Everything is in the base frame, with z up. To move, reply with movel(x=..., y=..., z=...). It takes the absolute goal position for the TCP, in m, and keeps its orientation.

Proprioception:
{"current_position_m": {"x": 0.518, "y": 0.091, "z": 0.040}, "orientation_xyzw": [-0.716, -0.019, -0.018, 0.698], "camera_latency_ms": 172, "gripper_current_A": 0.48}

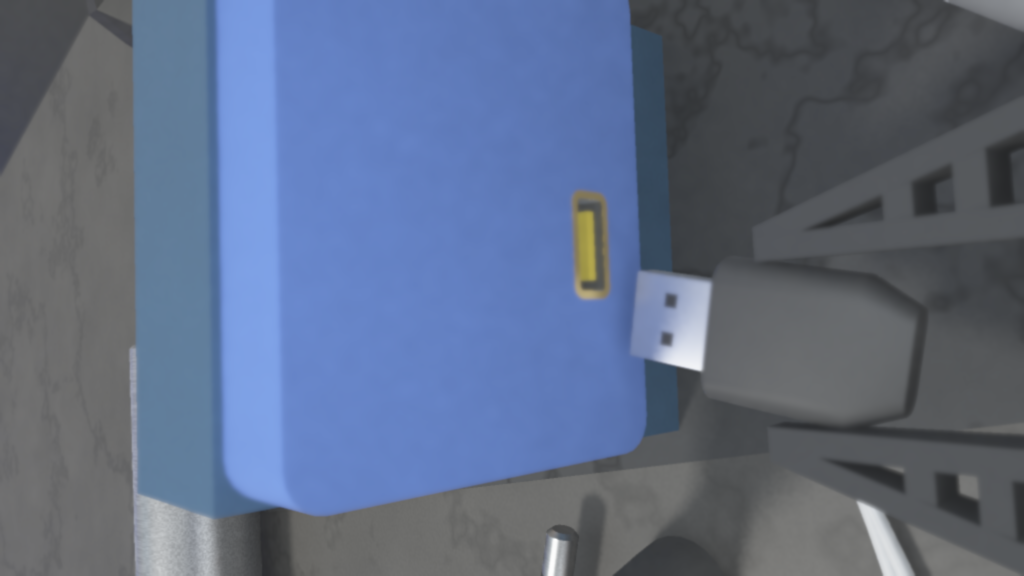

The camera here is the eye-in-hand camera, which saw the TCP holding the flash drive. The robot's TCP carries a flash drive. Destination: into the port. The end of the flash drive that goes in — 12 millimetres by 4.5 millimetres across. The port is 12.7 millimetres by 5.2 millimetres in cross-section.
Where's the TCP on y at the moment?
0.091
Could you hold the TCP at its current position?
movel(x=0.518, y=0.091, z=0.040)
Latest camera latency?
172 ms
